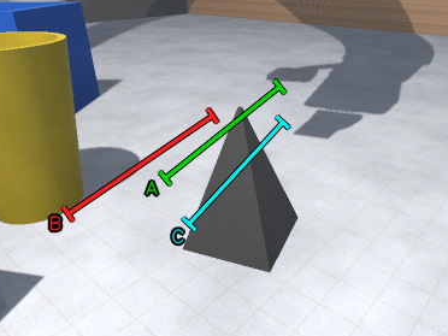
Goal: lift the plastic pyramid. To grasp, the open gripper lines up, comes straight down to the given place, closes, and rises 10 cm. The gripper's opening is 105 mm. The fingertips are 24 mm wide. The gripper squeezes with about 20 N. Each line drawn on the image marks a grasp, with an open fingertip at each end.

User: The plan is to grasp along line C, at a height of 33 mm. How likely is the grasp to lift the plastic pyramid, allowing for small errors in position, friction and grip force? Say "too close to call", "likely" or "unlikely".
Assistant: likely
